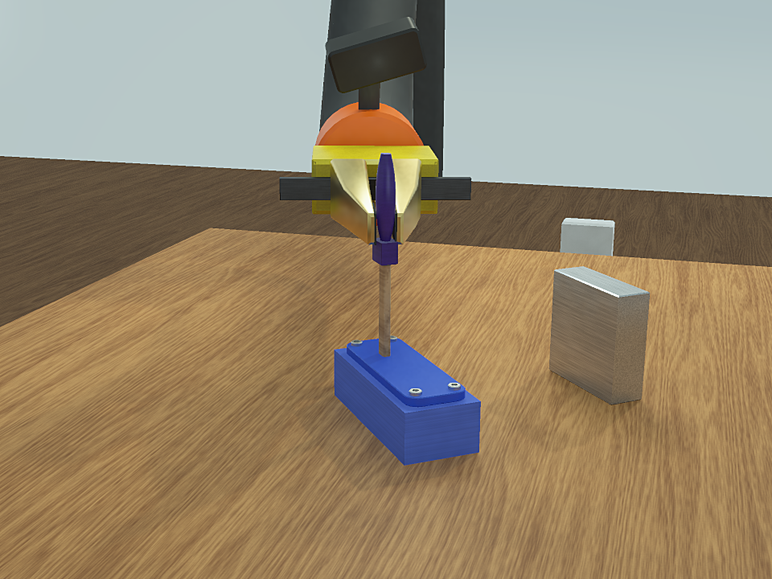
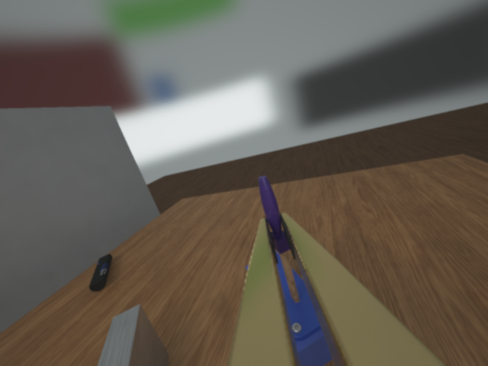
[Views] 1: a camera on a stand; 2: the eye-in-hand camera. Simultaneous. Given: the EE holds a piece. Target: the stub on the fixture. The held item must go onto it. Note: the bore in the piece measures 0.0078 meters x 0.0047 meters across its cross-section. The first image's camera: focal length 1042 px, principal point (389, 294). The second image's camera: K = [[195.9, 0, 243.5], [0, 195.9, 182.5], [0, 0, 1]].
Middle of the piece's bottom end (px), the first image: (385, 262)
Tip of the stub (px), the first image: (385, 264)
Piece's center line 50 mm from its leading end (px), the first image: (385, 159)
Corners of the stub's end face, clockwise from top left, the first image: (378, 263), (386, 262), (391, 265), (383, 266)
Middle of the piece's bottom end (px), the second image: (281, 247)
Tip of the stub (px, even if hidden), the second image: (282, 248)
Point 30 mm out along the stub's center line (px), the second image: (271, 211)
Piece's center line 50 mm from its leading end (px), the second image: (263, 181)
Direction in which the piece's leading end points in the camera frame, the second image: [0.28, 0.92, 0.28]
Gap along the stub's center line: 1.1 mm
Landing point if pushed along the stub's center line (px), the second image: (282, 248)
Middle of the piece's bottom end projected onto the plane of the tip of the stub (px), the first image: (385, 264)

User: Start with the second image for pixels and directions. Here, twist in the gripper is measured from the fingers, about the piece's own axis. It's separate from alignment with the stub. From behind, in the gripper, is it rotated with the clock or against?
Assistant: against

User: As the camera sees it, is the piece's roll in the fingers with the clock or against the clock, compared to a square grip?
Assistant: against the clock

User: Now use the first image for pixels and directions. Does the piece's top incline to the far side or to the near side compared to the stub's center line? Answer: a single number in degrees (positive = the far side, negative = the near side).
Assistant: 0

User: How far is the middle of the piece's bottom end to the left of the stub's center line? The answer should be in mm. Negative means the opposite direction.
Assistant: 0.0

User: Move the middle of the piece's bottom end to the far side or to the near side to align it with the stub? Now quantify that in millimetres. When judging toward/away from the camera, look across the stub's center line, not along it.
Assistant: Far side, 0.1 mm
